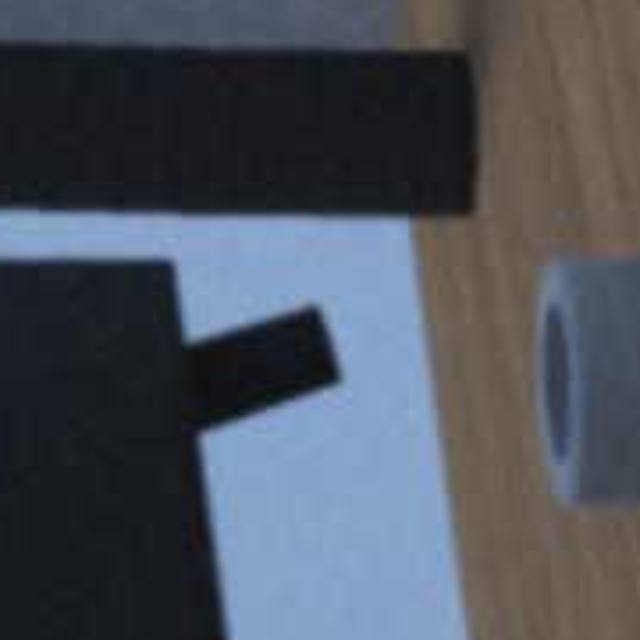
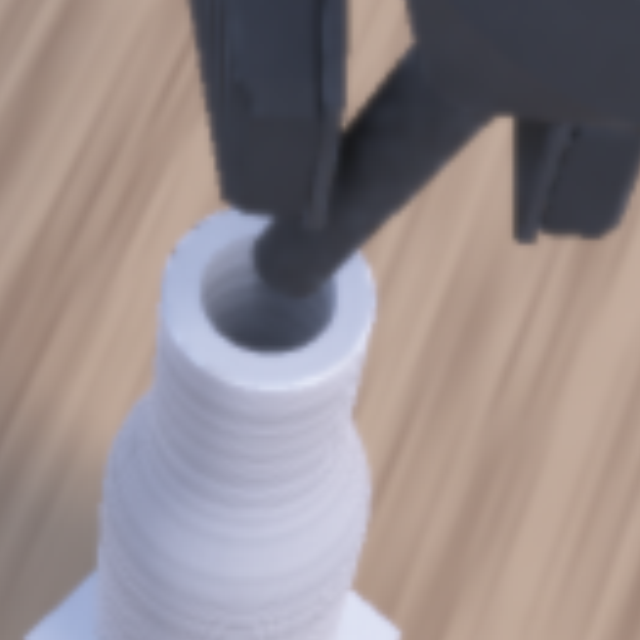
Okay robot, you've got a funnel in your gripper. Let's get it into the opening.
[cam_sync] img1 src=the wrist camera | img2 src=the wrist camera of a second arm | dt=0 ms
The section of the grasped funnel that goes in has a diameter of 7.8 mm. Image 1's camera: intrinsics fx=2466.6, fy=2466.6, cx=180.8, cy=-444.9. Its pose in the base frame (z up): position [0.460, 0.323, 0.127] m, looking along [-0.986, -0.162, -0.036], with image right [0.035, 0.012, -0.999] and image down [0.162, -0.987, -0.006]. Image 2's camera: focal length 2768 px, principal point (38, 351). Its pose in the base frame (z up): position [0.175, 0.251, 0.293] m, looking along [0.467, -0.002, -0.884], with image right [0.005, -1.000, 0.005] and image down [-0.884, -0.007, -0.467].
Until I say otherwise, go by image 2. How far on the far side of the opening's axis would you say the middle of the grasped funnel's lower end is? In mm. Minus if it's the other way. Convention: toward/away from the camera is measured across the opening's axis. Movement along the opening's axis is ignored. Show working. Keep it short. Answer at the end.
Image 2: tip at (289, 262), opening at (268, 293)
Image 1: tip at (330, 343), opening at (556, 381)
Let g be the gap along the axis, d the offset away from image 2's camera, and s the offset to the right in image 2
s ≈ 1.2 mm
In image 2 it looks 2.6 mm out along the axis: 0.49 g + 0.87 d = 2.6
In image 1 it looks 17.3 mm out along the axis: 0.98 g - 0.14 d + 0.11 s = 17.3
Solving: g = 16.6 mm, d = -6.4 mm
Answer: -6.4

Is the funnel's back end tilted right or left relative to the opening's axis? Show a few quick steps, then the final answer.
Tip at (289, 262)
30 mm back along its center line: (472, 59)
If it were straight, that would be at (327, 41)
The difference has a component of 147.7 px right
At about 14.87 px/mm, that's 147.7 / 14.87 = 9.9 mm
Its back end leans asin(9.9 / 30) = 19° that way, so its tip points left
Answer: right

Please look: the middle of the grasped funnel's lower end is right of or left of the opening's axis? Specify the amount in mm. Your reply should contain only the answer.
1.2 mm right
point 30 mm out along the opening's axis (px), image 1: (159, 384)
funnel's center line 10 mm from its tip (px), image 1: (208, 383)
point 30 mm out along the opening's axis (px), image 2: (300, 95)
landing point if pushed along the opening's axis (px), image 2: (272, 361)
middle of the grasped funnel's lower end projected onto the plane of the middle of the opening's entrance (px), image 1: (541, 341)

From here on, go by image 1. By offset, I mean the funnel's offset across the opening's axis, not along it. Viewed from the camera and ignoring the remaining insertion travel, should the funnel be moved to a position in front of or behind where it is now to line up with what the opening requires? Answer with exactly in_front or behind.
in_front

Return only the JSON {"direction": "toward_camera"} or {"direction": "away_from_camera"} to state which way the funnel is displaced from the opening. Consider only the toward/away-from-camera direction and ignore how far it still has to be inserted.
{"direction": "away_from_camera"}
